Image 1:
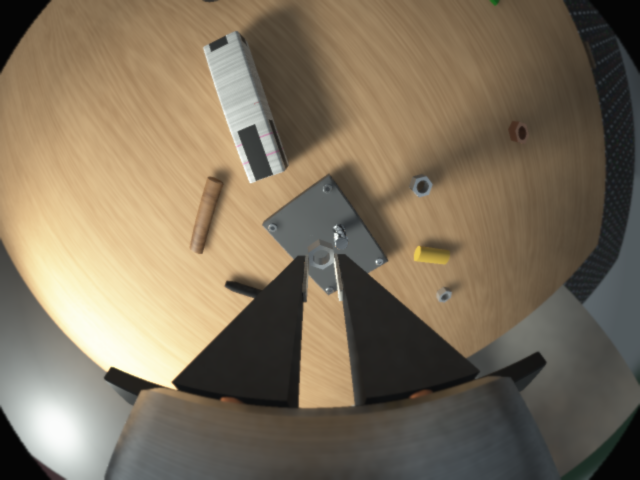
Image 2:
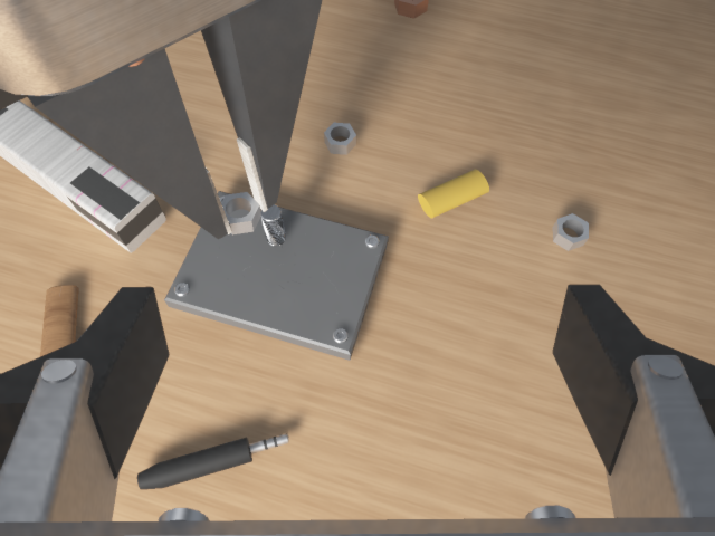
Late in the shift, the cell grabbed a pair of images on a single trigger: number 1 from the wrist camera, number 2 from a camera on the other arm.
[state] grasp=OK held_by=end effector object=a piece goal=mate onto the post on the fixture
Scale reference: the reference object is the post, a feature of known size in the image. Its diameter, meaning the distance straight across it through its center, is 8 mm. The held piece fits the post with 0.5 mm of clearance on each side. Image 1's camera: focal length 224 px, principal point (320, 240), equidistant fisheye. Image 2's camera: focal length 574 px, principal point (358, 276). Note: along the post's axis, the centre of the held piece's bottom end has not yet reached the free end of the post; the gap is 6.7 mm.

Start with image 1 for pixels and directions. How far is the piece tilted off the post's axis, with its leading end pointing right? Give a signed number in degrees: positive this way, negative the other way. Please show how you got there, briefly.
Leading end at (320, 251)
10 mm back along its center line: (322, 260)
If it were straight, that would be at (320, 261)
The difference has a component of 1.5 px right
At about 2.02 px/mm, that's 1.5 / 2.02 = 0.7 mm
Its tail end leans asin(0.7 / 10) = 4° that way, so its leading end points left
Final answer: -4

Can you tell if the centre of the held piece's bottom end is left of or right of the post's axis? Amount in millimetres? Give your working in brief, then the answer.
Leading end at (320, 251), post at (341, 244)
Gap along the axis ≈ 6.7 mm
Pushed straight on, it lands at (320, 244)
Its miss has a component of 21.5 px left
Scale that way ≈ 1.79 px/mm
Offset = 21.5 / 1.79 = 12.0 mm
Final answer: Left, 12.0 mm

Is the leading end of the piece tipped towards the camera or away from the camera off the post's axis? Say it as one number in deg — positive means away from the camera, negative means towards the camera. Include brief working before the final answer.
Leading end at (320, 251)
10 mm back along its center line: (322, 260)
If it were straight, that would be at (320, 261)
The difference has a component of 0.3 px towards the camera
At about 1.68 px/mm, that's 0.3 / 1.68 = 0.2 mm
Its tail end leans asin(0.2 / 10) = 1° that way, so its leading end points away from the camera
Final answer: 1
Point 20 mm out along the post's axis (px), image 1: (345, 264)
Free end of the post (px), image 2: (270, 212)
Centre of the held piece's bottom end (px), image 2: (240, 219)
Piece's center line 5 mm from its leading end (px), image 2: (239, 210)
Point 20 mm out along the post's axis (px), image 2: (264, 180)
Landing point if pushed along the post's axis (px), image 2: (243, 229)
